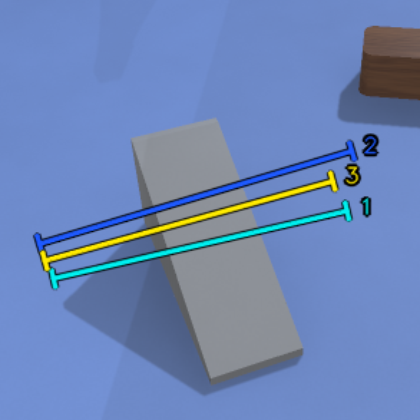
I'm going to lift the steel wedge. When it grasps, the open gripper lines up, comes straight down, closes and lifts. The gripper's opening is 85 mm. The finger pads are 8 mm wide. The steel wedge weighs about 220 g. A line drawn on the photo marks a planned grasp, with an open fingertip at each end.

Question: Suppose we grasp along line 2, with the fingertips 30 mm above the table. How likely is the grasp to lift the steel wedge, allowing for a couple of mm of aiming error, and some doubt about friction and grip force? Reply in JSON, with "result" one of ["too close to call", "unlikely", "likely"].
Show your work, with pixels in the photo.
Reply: Open fingertips: (39, 243) and (351, 151)
Way in: clear.
Between the pads: nothing. They close 7 mm short of it.
Answer: {"result": "unlikely"}
